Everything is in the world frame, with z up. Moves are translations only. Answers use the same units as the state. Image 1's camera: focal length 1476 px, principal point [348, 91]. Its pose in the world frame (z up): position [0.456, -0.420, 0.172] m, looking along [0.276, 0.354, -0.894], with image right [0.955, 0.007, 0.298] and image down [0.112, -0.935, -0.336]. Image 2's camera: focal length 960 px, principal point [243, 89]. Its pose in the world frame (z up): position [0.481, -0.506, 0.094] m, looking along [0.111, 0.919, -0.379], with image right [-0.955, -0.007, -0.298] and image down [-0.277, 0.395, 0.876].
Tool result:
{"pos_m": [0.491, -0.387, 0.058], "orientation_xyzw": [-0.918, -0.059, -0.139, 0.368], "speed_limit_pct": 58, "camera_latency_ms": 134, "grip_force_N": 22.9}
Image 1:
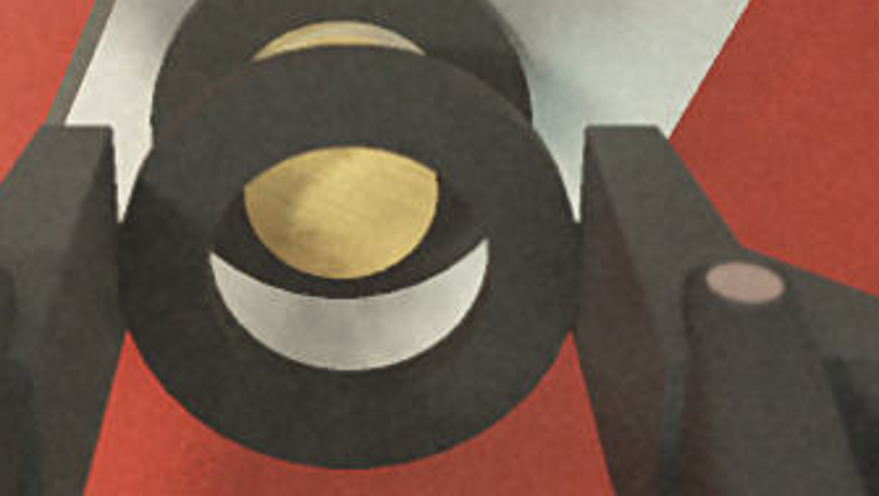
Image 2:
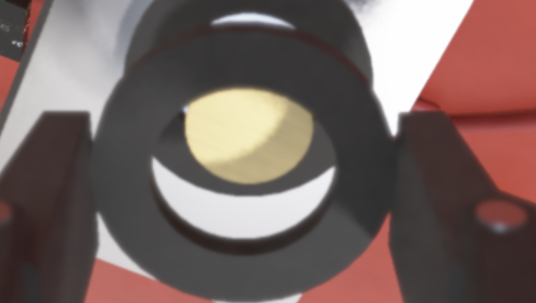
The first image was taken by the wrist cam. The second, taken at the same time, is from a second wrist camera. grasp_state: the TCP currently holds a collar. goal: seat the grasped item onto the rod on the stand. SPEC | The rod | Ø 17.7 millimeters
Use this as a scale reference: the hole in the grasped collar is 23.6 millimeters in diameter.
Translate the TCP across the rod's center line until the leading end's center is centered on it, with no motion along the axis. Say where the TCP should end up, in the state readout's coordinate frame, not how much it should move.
[0.490, -0.387, 0.058]
